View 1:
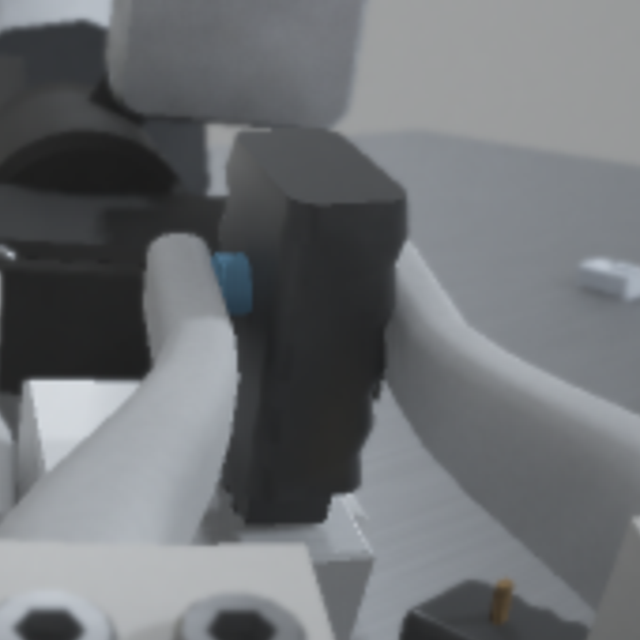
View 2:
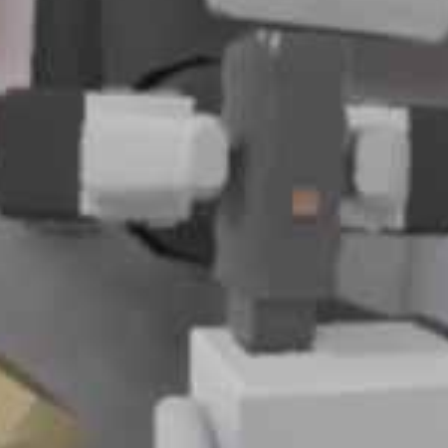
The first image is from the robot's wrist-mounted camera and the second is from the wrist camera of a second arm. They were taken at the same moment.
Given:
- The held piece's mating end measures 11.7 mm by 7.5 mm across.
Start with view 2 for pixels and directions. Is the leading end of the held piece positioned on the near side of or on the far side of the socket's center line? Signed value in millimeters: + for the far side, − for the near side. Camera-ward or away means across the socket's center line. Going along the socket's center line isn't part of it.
1.7

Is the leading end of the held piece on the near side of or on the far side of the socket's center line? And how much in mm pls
1.7 mm to the far side

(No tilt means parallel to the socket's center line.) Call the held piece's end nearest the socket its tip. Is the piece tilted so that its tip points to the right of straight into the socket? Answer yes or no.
no
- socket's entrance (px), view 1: [262, 484]
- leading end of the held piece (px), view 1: [267, 492]
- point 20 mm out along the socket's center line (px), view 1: [299, 301]
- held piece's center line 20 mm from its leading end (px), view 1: [297, 307]
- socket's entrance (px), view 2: [273, 344]
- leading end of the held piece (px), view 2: [269, 339]
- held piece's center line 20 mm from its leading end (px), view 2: [279, 162]
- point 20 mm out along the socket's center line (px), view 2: [275, 165]
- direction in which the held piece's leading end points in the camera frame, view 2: [-0.04, 1.00, 0.02]
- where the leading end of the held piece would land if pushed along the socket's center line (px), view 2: [269, 341]
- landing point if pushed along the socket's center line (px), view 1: [266, 494]

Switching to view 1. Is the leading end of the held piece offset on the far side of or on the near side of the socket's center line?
near side

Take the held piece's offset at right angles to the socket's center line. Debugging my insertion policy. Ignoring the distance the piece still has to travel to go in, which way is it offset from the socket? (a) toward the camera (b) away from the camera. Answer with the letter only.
a

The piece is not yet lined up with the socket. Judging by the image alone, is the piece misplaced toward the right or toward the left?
Toward the right

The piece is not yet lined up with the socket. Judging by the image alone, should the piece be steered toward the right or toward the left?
Toward the left
